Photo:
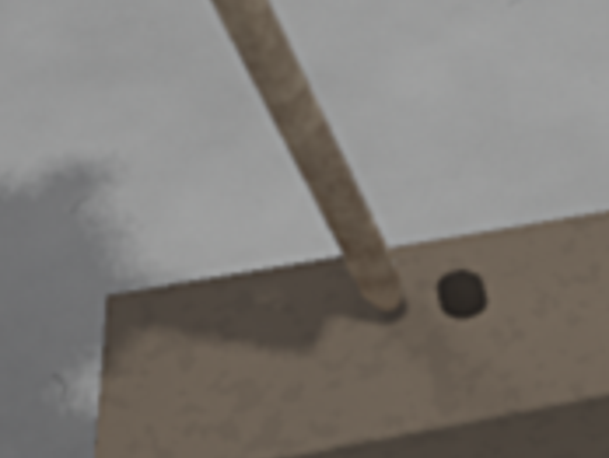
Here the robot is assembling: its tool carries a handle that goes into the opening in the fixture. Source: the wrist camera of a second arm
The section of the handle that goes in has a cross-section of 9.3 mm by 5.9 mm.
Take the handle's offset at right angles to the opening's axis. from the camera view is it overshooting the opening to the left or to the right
to the left
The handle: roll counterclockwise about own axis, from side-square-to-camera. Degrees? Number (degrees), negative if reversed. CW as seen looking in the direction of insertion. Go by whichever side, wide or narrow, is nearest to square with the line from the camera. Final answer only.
-8
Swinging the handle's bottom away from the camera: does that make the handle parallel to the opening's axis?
yes
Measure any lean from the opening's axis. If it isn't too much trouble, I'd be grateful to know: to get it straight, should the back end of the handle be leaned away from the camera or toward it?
Toward
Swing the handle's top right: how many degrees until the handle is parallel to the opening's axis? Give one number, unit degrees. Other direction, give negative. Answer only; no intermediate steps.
13
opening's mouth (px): [461, 294]
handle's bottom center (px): [388, 297]
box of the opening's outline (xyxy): [436, 269, 487, 319]
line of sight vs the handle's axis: 51 degrees
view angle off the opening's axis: 45 degrees
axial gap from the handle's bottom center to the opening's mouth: 1 mm
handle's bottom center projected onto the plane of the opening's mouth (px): [390, 303]
